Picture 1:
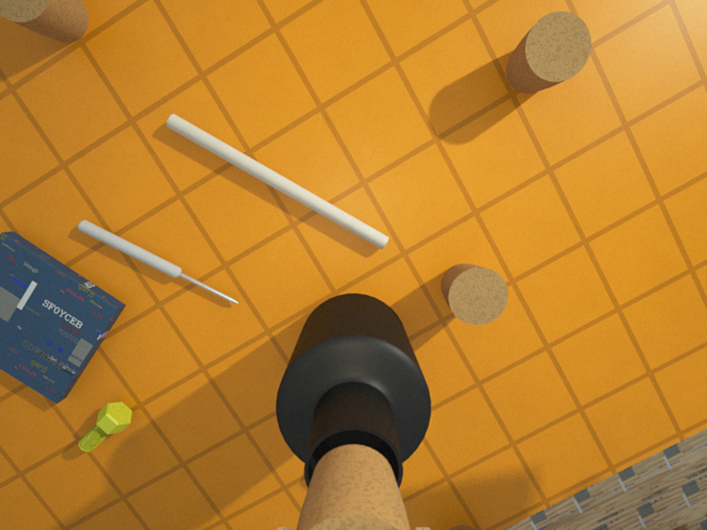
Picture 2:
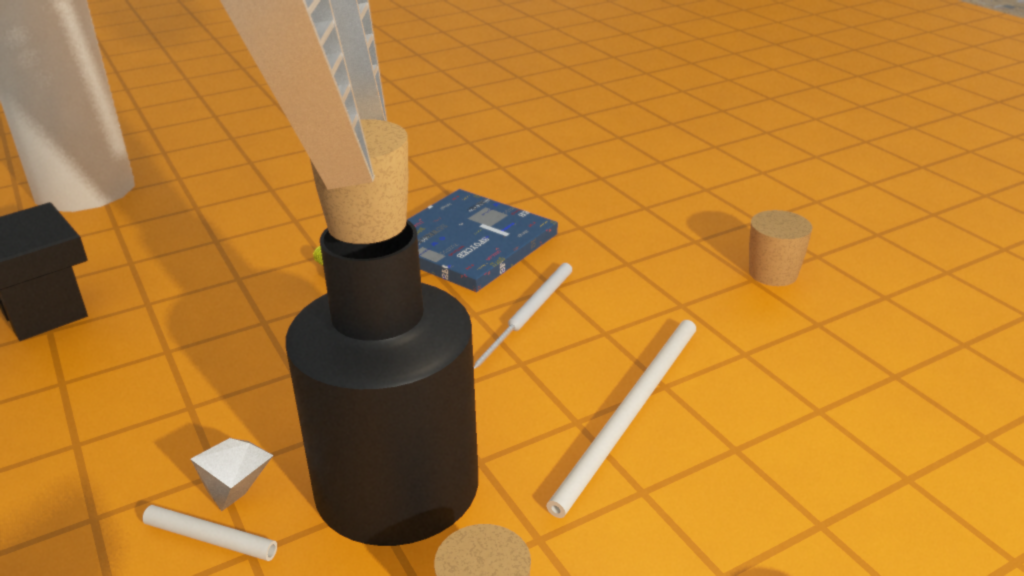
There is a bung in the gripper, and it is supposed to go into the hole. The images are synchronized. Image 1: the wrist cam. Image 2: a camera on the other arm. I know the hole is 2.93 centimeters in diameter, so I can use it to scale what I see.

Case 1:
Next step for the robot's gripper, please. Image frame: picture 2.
It's lined up and straight, so guide it straight in.
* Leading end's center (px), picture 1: (353, 481)
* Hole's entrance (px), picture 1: (353, 472)
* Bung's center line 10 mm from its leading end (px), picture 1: (353, 506)
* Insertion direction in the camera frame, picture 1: [0.00, -0.16, 0.99]
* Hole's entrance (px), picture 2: (368, 235)
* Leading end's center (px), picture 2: (367, 224)
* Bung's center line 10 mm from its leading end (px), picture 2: (364, 196)
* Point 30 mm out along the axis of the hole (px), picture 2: (359, 152)
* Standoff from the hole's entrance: 4 mm
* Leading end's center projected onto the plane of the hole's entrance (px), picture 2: (368, 235)
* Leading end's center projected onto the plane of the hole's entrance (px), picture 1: (353, 472)
